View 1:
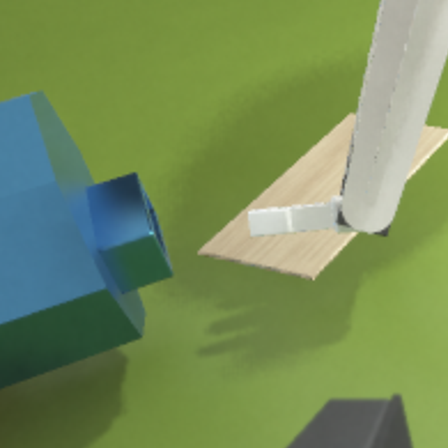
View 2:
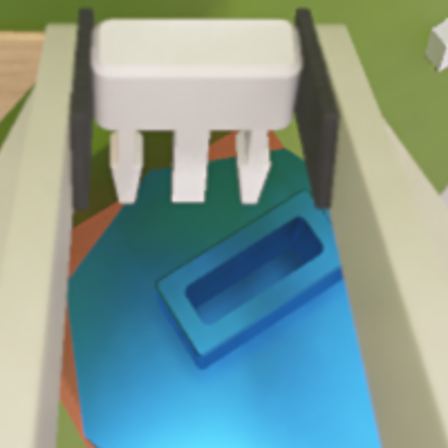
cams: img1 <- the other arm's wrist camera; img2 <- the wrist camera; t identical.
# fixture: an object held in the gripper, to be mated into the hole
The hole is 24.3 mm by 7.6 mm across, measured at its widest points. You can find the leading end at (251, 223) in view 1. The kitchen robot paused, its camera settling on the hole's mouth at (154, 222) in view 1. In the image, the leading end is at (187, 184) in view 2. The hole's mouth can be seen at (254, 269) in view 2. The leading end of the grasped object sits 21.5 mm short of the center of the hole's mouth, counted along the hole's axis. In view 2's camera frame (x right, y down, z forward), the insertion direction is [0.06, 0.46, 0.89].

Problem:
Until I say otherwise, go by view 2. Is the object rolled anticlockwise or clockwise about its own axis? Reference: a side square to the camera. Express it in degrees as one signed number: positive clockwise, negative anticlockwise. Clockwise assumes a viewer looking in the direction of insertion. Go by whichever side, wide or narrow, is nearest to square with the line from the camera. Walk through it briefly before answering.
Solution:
Across its leading end, its midline runs from (119, 184) to (255, 184)
Square to the camera, that would run from (119, 179) to (255, 189)
So it's rolled about 5° anticlockwise
Answer: -5

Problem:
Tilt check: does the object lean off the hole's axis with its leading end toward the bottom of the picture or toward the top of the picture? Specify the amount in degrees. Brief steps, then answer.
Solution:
Leading end at (187, 184)
30 mm back along its center line: (194, 66)
If it were straight, that would be at (183, 113)
The difference has a component of 48.5 px toward the top of the picture
At about 6.94 px/mm, that's 48.5 / 6.94 = 7.0 mm
Its rear end leans asin(7.0 / 30) = 13° that way, so its leading end points toward the bottom of the picture
Answer: Down, 13°

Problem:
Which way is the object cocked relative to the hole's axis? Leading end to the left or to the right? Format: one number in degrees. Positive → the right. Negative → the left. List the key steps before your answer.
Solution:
Leading end at (187, 184)
30 mm back along its center line: (194, 66)
If it were straight, that would be at (183, 113)
The difference has a component of 12.7 px to the right
At about 7.5 px/mm, that's 12.7 / 7.5 = 1.7 mm
Its rear end leans asin(1.7 / 30) = 3° that way, so its leading end points to the left
Answer: -3

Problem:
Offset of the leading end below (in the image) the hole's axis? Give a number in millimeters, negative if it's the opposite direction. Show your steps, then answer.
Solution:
Leading end at (187, 184), hole at (254, 269)
Gap along the axis ≈ 21.5 mm
Pushed straight in, it lands at (189, 223)
Its miss has a component of 47.3 px toward the top of the picture
Scale that way ≈ 5.83 px/mm
Offset = 47.3 / 5.83 = 8.1 mm
Answer: -8.1

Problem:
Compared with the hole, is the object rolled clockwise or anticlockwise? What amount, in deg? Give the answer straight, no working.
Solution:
Clockwise, 31°

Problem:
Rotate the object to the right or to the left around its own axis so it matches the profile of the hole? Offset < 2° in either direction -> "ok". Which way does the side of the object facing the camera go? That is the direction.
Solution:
Right
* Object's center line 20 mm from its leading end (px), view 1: (327, 215)
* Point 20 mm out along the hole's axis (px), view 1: (233, 196)
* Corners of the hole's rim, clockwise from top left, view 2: (181, 289), (301, 213), (327, 250), (206, 328)
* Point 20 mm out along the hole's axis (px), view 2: (259, 237)
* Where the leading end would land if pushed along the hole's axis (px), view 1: (170, 250)

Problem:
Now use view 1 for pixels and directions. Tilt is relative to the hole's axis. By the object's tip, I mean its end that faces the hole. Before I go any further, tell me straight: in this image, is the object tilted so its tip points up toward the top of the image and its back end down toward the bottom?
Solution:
Yes
